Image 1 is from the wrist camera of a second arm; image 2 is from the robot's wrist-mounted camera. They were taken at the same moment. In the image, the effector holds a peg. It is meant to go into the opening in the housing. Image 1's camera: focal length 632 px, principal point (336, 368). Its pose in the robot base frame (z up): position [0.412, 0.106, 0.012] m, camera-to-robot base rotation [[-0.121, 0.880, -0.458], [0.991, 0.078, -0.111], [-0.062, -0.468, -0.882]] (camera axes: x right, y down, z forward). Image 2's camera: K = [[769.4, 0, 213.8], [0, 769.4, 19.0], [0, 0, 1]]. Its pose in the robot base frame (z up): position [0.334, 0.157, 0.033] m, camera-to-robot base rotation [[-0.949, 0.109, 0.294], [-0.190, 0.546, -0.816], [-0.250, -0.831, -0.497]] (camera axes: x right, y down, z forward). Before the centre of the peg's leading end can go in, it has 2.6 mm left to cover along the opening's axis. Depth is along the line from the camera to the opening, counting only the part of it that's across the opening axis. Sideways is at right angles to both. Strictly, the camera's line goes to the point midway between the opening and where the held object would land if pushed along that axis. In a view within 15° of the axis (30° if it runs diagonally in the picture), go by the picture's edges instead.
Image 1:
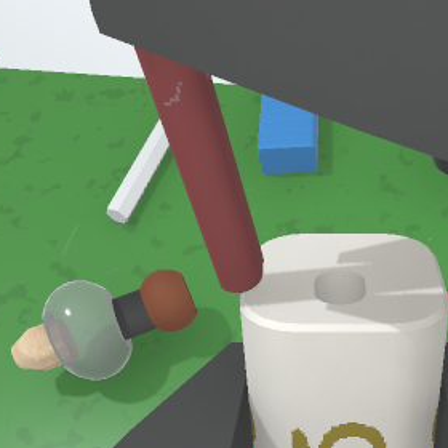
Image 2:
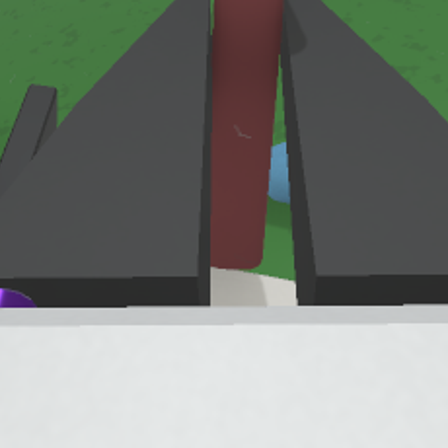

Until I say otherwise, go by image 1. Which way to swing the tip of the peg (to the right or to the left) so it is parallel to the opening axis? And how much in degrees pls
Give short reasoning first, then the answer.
Tip at (243, 273)
20 mm back along its center line: (192, 115)
If it were straight, that would be at (227, 100)
The difference has a component of 32.8 px to the left
At about 9.79 px/mm, that's 32.8 / 9.79 = 3.4 mm
Its back end leans asin(3.4 / 20) = 10° that way, so its tip points to the right
Answer: left, 10°
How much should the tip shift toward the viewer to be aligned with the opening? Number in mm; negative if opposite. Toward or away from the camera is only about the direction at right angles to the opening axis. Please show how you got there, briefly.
Image 1: tip at (243, 273), opening at (339, 286)
Image 2: tip at (233, 258), opening at (236, 346)
Let g be the gap along the axis, d the offset away from image 1's camera, and s the offset to the right in image 1
s ≈ -12.0 mm
In image 1 it looks 1.5 mm out along the axis: 0.89 g + 0.45 d + 0.04 s = 1.5
In image 2 it looks -5.5 mm across the axis (right is positive): 0.91 d + 0.41 s = -5.5
Solving: g = 2.5 mm, d = -0.6 mm
Answer: -0.6
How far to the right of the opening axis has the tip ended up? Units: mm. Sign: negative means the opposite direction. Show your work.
Tip at (243, 273), opening at (339, 286)
Gap along the axis ≈ 2.6 mm
Pushed straight in, it lands at (244, 292)
Its miss has a component of 95.3 px to the left
Scale that way ≈ 7.92 px/mm
Offset = 95.3 / 7.92 = 12.0 mm
Answer: -12.0
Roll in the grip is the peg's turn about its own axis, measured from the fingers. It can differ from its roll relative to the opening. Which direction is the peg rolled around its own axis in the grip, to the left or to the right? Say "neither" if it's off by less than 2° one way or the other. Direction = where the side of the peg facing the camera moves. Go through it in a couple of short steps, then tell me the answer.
Across its tip, its midline runs from (225, 276) to (260, 270)
Square in the fingers, that would run from (225, 276) to (260, 271)
So it's rolled about 0°
Answer: neither
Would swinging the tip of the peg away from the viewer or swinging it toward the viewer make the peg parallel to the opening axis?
toward
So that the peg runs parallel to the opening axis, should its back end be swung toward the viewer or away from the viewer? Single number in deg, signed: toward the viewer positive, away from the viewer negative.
-11
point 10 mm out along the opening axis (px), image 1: (340, 210)
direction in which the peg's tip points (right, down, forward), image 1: [0.15, 0.69, 0.71]
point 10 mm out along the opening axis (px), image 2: (255, 303)
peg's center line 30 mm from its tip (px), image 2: (244, 79)
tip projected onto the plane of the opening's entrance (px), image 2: (229, 268)
